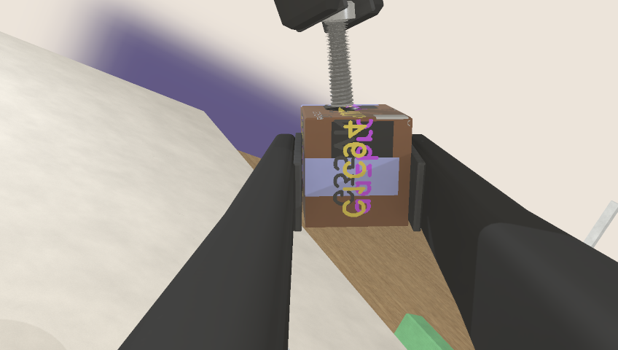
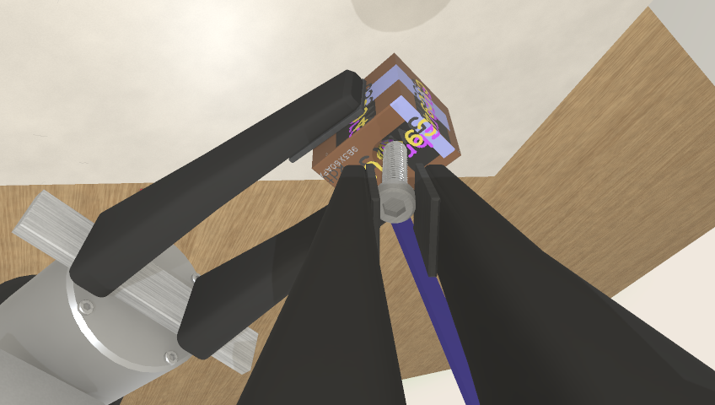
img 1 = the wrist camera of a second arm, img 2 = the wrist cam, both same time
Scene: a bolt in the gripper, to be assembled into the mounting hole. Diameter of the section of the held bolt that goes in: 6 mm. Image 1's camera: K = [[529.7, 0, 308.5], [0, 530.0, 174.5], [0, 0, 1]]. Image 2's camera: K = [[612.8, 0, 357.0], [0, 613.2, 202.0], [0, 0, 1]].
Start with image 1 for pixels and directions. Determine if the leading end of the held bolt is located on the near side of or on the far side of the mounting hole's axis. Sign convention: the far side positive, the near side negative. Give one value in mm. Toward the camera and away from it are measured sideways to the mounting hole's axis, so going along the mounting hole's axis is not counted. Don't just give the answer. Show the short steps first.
Image 1: leading end at [342, 105], mounting hole at [343, 109]
Image 2: leading end at [395, 150], mounting hole at [390, 153]
Let g be the gap along the axis, d the offset away from image 1's camera, and s the offset to the right in image 1
s ≈ -0.3 mm
In image 1 it looks 0.9 mm out along the axis: 0.99 g + 0.1 d = 0.9
In image 2 it looks 1.3 mm across the axis (right is positive): 0.87 d + 0.49 s = 1.3
Solving: g = 0.7 mm, d = 1.7 mm
=> 1.7

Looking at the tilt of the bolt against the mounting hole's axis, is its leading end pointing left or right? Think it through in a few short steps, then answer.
Leading end at [342, 105]
20 mm back along its center line: [336, 22]
If it were straight, that would be at [343, 22]
The difference has a component of 7.1 px left
At about 4.15 px/mm, that's 7.1 / 4.15 = 1.7 mm
Its back end leans asin(1.7 / 20) = 5° that way, so its leading end points right
=> right
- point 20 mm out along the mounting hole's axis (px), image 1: [344, 25]
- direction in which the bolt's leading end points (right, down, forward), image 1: [0.09, 0.96, 0.25]
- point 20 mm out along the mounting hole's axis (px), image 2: [395, 201]
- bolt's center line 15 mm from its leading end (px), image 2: [394, 183]
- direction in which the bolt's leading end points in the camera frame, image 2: [0.06, -0.57, 0.82]
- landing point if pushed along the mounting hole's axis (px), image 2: [395, 149]
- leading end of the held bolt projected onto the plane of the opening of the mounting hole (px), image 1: [342, 108]

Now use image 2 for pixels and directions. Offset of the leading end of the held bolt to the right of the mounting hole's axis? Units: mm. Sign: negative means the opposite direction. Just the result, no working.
1.3
